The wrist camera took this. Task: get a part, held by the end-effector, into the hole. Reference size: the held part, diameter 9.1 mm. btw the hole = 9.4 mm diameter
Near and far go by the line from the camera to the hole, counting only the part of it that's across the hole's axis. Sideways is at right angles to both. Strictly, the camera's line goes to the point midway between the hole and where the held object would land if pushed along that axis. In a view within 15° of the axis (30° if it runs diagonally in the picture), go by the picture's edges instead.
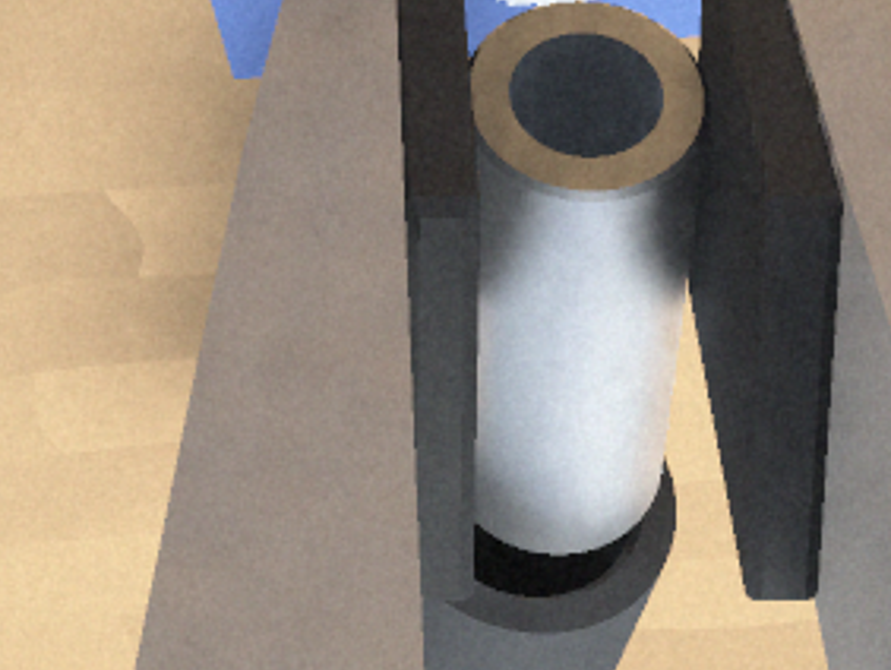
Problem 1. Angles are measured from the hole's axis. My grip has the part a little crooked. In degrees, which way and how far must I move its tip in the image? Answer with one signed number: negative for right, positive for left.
9°
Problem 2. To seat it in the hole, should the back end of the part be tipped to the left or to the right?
right
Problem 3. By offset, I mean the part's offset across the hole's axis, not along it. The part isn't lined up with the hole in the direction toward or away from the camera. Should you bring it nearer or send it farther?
Nearer
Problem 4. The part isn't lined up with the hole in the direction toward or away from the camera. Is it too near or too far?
Too far
